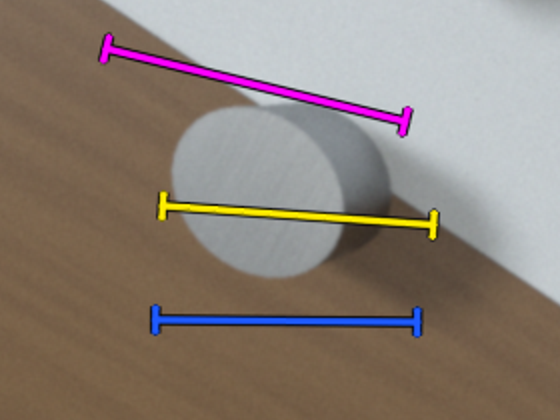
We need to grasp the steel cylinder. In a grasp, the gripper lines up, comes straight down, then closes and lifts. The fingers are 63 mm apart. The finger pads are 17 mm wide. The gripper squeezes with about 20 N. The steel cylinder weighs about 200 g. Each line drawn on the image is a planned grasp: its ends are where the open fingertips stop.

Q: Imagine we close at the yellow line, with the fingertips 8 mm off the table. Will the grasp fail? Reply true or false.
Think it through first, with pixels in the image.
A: Open fingertips: [162, 205] and [433, 224]
Way in: clear.
The fingers overlap it by 17 mm from their tips.
Width at the pads: 35 mm
Once gripped, the pads press on it head-on.
Weight: about 200 g
Center of mass: [288, 187], 7 mm horizontally from the middle of where it's gripped
The pads can hold that.
Answer: false
